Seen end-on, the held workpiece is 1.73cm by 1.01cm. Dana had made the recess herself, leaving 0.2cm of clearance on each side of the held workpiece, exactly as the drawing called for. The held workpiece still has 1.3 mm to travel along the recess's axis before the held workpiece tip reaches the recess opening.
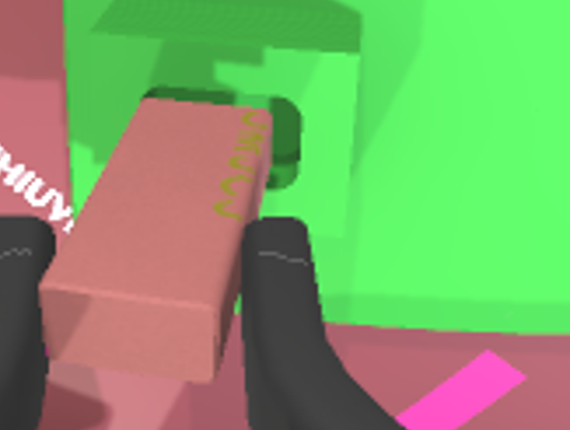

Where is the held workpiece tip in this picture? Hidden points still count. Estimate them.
(205, 136)
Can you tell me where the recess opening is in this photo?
(219, 139)
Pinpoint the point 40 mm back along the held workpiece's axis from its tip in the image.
(129, 330)
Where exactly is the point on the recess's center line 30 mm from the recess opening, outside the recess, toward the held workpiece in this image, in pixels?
(170, 273)
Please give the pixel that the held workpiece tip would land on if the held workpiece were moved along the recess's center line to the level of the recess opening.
(206, 131)
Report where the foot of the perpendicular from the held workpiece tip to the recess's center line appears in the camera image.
(217, 144)
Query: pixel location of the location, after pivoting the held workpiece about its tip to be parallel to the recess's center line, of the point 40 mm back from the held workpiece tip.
(128, 331)
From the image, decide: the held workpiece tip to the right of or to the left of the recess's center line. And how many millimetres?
left, 1.8 mm
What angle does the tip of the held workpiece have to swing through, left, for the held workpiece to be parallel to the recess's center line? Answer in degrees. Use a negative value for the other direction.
0
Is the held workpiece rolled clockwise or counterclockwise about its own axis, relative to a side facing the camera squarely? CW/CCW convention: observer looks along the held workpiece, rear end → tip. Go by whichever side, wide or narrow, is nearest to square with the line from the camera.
counterclockwise
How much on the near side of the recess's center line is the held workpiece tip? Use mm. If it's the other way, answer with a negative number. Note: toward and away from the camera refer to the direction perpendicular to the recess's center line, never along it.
0.5
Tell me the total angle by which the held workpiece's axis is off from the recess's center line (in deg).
0°
